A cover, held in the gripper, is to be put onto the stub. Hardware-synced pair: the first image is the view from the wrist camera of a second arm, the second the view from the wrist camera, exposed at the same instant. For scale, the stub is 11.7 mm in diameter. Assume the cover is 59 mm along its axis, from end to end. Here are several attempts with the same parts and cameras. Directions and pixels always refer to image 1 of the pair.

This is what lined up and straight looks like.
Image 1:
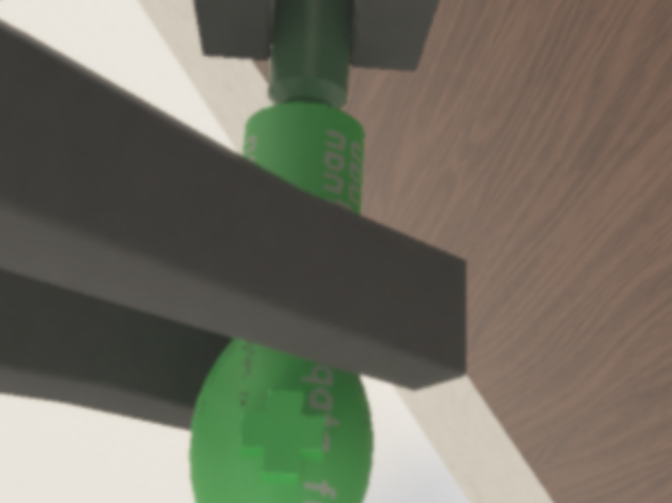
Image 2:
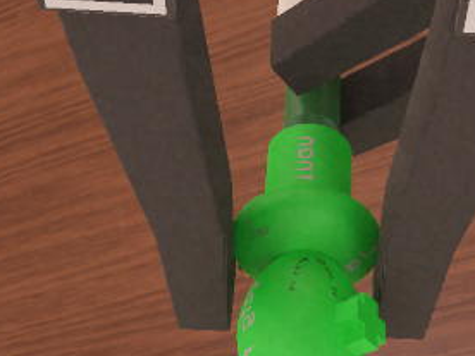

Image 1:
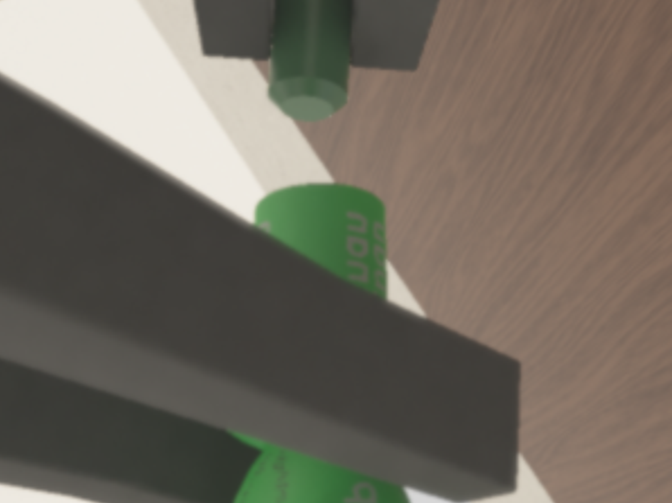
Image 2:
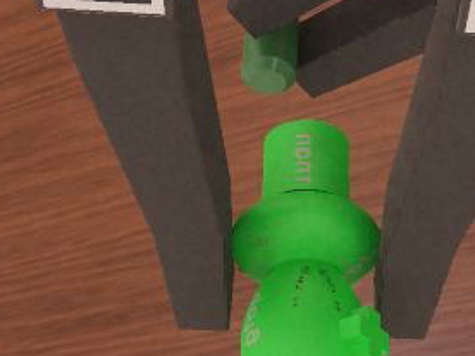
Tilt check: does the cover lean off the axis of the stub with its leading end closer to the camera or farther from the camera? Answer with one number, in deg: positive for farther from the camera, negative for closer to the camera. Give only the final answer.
-1
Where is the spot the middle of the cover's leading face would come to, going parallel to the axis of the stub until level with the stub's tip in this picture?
(328, 79)
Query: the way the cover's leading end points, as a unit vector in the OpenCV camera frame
[-0.03, -0.86, 0.50]

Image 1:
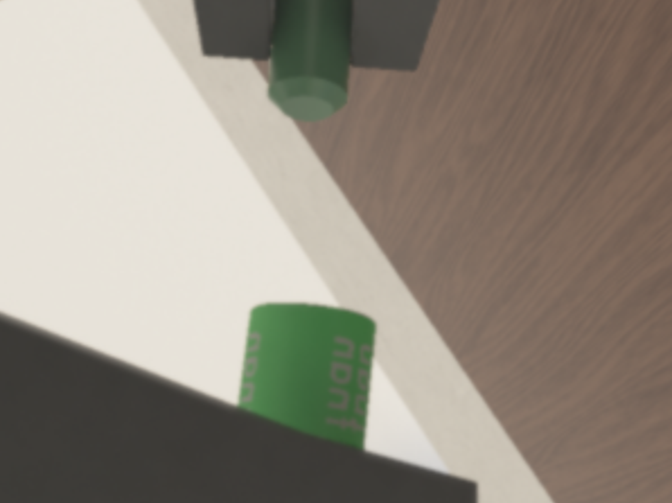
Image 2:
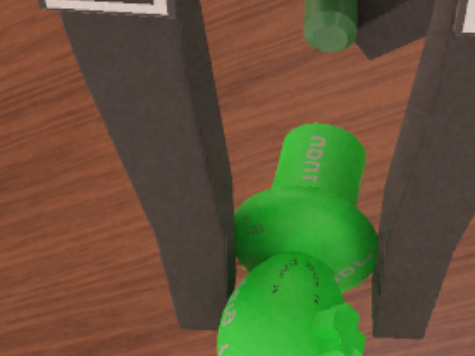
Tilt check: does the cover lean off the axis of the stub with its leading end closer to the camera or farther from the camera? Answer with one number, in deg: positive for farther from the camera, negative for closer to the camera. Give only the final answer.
-8
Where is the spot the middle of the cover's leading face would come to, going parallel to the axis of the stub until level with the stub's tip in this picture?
(326, 118)
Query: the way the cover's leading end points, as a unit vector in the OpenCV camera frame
[0.10, -0.91, 0.39]

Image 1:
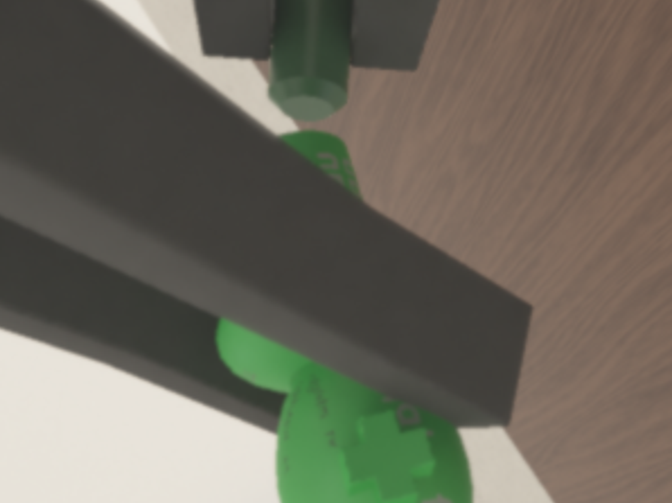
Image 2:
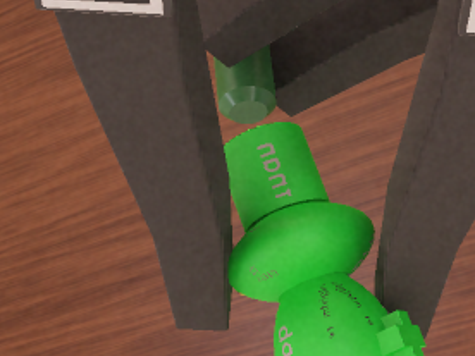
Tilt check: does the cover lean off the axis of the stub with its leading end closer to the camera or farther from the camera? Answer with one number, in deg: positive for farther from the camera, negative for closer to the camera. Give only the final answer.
4
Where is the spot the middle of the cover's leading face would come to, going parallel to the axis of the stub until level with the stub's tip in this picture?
(292, 97)
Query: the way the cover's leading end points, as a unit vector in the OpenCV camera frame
[-0.27, -0.80, 0.54]
